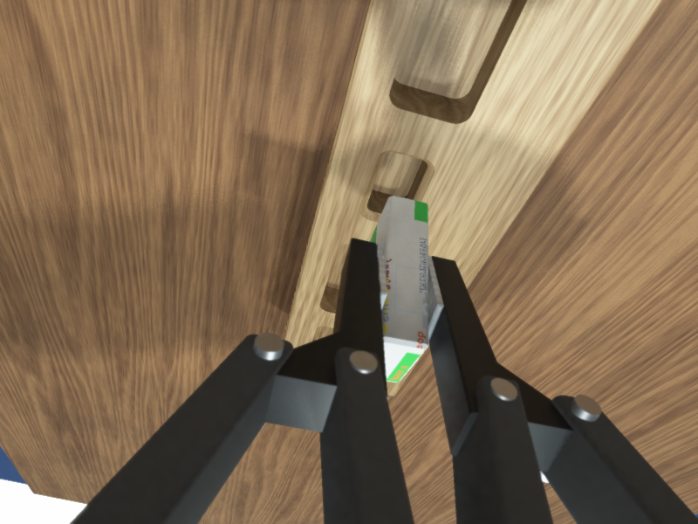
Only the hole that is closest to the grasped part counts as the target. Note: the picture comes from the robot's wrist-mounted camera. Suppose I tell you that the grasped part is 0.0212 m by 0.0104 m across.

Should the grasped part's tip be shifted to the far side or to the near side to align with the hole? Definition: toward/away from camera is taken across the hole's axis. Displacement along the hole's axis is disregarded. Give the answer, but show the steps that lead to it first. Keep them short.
Leading end at (397, 222), hole at (395, 191)
Gap along the axis ≈ 14.3 mm
Pushed straight in, it lands at (400, 187)
Its miss has a component of 4.8 px to the near side
Scale that way ≈ 2.69 px/mm
Offset = 4.8 / 2.69 = 1.8 mm
So: far side

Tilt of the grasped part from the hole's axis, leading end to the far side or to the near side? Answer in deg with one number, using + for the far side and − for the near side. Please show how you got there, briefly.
If it were straight, the grasped part would be seen about 44° from end-on
It's seen about 51° from end-on
Its rear end leans 51 - 44 = 7° to the far side, so its leading end points to the near side
So: -7

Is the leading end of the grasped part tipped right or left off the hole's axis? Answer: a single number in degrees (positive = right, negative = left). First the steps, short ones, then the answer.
Leading end at (397, 222)
30 mm back along its center line: (393, 322)
If it were straight, that would be at (389, 314)
The difference has a component of 4.7 px right
At about 4.36 px/mm, that's 4.7 / 4.36 = 1.1 mm
Its rear end leans asin(1.1 / 30) = 2° that way, so its leading end points left
So: -2
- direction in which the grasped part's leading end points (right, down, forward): [0.08, -0.81, 0.58]
